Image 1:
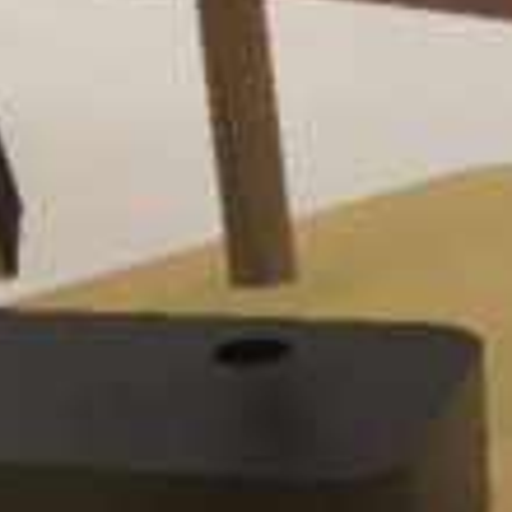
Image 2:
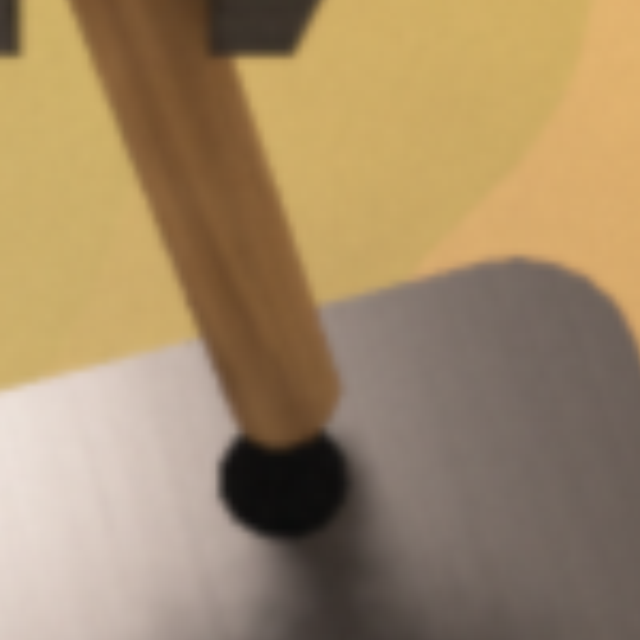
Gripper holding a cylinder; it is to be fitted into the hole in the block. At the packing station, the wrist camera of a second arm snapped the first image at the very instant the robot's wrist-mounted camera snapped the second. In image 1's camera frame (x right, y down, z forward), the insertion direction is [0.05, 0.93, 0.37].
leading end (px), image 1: (264, 283)
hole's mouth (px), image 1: (251, 351)
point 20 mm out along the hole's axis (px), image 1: (237, 178)
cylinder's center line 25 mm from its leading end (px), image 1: (237, 59)
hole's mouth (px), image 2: (283, 478)
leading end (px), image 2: (284, 393)
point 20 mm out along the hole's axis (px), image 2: (267, 351)
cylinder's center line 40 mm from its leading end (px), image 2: (149, 19)
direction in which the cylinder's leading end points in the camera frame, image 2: [0.23, 0.55, 0.81]
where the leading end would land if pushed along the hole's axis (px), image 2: (289, 437)
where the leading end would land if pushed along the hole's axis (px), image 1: (268, 343)

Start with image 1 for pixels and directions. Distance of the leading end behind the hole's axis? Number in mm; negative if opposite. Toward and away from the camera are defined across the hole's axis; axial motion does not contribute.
2

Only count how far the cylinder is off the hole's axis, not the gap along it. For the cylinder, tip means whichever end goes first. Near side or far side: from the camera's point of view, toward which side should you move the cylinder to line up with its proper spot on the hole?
Near side

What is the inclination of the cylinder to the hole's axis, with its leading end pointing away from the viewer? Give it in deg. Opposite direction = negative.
-10

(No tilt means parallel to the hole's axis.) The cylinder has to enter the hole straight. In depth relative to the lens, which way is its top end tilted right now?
Away from the lens

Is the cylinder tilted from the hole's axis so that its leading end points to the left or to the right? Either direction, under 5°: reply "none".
none
